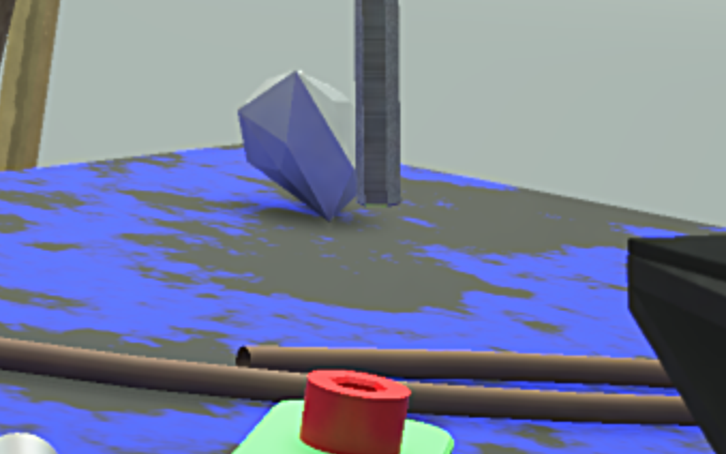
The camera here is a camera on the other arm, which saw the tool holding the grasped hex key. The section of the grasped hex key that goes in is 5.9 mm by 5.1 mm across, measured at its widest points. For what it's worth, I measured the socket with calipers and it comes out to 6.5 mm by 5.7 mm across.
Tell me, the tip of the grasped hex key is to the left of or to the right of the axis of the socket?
left

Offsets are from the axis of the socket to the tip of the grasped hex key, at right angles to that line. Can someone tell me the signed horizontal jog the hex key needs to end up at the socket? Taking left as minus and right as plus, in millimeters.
+0.9 mm

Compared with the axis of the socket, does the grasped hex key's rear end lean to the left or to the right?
left

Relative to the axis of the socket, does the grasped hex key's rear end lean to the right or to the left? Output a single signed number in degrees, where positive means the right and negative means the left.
-9.1

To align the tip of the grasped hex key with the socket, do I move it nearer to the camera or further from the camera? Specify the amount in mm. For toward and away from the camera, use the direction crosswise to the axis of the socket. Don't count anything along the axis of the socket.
nearer, 1.5 mm

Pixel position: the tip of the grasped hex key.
[378, 204]

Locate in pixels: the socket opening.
[358, 384]

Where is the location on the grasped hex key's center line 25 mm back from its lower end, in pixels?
[376, 15]

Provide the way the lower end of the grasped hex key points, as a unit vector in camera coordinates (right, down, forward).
[0.01, 1.00, 0.05]

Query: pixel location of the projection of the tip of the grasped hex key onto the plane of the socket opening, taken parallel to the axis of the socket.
[352, 380]

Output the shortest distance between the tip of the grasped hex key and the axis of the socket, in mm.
1.8 mm
